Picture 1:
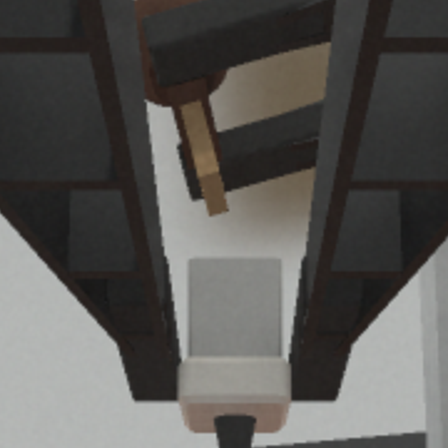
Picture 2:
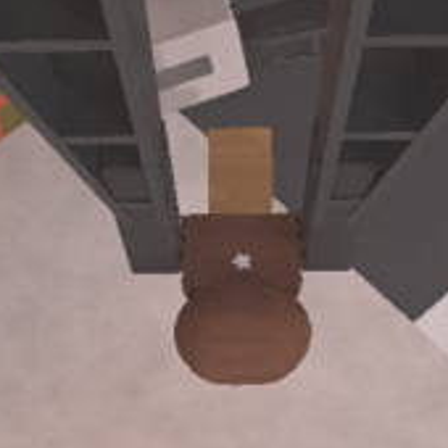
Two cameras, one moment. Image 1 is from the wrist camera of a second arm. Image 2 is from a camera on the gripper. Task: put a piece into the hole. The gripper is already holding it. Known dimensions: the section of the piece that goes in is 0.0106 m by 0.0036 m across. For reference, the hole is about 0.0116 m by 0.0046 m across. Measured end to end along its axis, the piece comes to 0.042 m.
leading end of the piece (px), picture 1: (214, 194)
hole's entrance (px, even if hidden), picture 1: (234, 282)
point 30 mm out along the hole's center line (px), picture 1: (234, 118)
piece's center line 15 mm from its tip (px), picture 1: (196, 129)
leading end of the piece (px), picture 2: (239, 133)
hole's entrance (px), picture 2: (179, 74)
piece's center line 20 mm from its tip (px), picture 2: (241, 246)
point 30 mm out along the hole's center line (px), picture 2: (228, 210)
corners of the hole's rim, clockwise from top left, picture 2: (144, 76), (209, 53), (214, 73), (150, 95)
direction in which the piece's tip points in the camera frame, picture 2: [-0.02, -0.98, 0.20]
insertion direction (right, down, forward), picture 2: [-0.28, -0.86, 0.42]
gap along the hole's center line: 13.1 mm
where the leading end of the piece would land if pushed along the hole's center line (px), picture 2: (218, 77)
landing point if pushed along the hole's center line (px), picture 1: (213, 269)
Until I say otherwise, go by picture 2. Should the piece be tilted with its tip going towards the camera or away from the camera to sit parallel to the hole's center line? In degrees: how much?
12° away
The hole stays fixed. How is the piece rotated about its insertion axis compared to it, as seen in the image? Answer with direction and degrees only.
clockwise 7 degrees
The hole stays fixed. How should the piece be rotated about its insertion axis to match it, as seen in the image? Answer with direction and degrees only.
counterclockwise 7 degrees
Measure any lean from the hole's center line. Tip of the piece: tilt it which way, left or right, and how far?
18° to the left
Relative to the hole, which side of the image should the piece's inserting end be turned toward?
Left
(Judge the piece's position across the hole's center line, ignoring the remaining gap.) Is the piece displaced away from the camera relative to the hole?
Yes
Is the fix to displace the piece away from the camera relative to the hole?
No
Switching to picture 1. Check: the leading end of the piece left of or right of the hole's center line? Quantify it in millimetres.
3.6 mm left
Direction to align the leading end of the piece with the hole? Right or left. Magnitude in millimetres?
3.6 mm right
